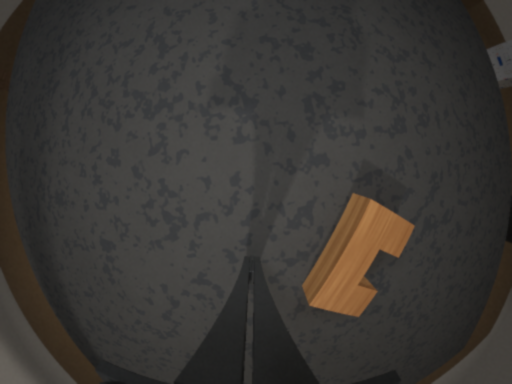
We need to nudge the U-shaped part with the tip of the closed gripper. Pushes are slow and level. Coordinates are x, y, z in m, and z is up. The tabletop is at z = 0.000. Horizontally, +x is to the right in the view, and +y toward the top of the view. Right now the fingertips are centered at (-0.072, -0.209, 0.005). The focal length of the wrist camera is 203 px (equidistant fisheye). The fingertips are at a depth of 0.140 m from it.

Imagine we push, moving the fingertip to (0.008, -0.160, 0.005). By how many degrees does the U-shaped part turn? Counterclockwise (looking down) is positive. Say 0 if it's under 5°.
-12

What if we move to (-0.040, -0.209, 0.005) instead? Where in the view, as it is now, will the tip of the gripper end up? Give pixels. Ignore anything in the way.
(295, 260)

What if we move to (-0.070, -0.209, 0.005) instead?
(254, 261)
